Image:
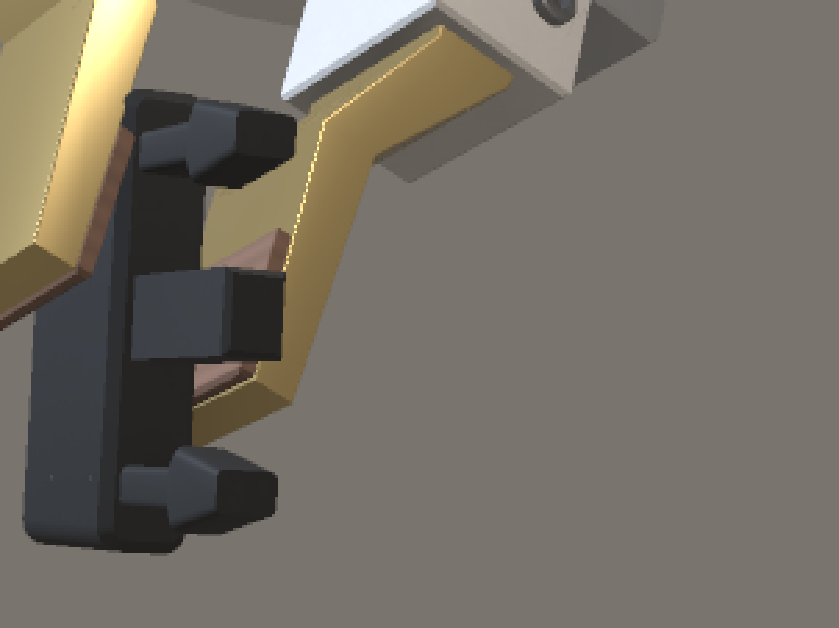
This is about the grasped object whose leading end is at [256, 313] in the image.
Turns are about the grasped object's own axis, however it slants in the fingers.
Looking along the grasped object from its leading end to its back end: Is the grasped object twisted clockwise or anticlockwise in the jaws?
anticlockwise

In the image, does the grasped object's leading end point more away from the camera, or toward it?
toward
